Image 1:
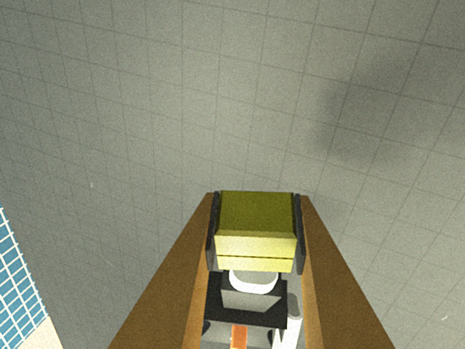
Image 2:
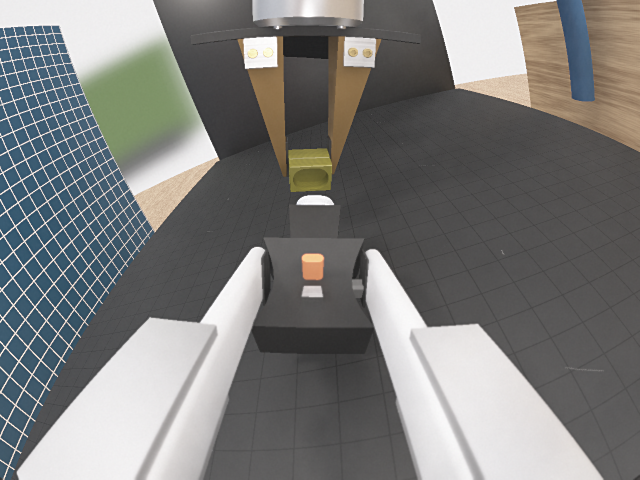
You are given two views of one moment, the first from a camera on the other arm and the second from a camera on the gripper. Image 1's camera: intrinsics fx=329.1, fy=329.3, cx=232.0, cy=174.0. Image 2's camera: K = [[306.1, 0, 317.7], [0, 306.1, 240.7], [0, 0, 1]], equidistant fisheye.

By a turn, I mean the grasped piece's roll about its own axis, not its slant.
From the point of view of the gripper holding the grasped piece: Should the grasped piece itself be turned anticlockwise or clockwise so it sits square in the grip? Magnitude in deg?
clockwise, 1°

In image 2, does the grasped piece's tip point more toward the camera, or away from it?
away

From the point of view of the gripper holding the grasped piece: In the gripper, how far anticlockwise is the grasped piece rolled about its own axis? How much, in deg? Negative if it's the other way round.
1

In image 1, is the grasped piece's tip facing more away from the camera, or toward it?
toward
